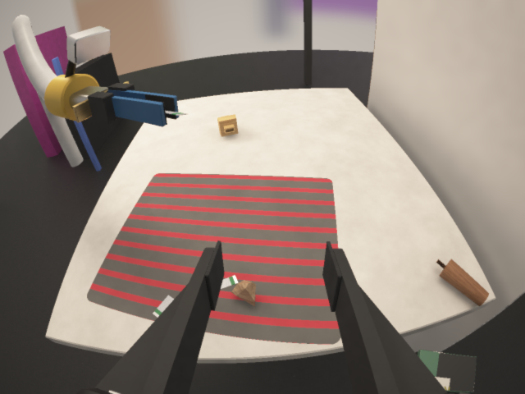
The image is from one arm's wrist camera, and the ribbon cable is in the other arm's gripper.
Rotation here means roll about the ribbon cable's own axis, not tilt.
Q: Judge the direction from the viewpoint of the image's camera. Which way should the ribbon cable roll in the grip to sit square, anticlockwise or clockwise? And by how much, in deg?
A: 18 degrees anticlockwise

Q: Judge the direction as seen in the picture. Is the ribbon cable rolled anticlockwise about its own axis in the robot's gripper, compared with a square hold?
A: No

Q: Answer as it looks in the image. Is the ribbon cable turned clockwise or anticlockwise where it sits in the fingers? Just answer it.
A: Clockwise
